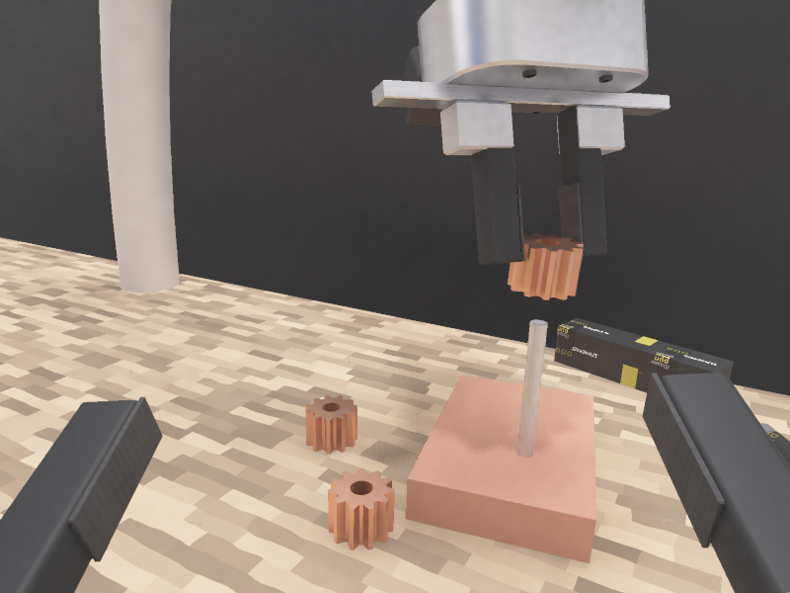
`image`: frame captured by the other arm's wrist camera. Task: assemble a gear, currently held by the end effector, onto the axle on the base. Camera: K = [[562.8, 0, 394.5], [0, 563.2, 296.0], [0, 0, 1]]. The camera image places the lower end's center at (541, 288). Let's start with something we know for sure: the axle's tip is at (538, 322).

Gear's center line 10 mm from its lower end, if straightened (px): (544, 264)
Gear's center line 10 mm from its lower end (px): (545, 264)

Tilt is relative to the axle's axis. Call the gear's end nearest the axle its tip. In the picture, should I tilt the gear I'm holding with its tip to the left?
No

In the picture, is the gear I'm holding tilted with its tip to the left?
Yes
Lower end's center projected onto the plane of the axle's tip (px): (537, 325)

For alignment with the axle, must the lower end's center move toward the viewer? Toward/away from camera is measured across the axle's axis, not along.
No
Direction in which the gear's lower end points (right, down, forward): [-0.05, 0.93, 0.36]
